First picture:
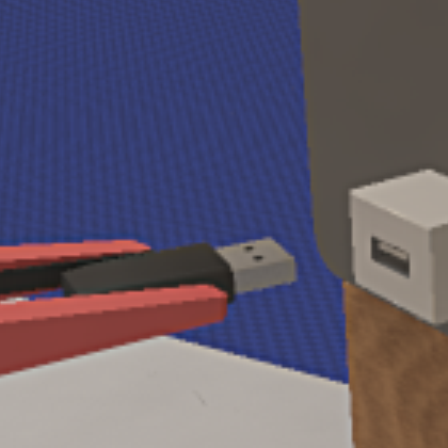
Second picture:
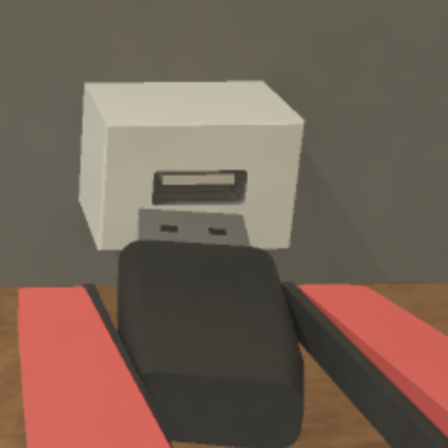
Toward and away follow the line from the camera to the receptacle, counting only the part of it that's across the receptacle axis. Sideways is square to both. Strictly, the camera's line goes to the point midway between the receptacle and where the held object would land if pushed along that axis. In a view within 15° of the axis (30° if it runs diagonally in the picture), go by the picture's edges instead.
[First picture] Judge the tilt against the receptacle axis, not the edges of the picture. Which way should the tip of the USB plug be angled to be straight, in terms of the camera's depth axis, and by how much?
Away from the camera, 9°

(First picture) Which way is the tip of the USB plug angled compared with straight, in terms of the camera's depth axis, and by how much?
Toward the camera, 9°

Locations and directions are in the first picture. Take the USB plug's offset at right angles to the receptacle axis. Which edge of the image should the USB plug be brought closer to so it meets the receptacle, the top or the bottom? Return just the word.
bottom

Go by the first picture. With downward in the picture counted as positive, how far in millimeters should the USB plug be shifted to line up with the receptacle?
+4.9 mm

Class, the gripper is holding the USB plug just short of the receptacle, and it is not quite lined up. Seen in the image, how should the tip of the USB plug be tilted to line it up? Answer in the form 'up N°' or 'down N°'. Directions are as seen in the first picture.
up 4°

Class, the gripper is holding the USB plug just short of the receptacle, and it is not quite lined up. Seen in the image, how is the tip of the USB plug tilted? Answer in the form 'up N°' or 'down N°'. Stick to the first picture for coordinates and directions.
down 4°

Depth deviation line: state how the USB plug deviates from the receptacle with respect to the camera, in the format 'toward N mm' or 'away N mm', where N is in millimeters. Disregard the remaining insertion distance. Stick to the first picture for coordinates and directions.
away 4.4 mm
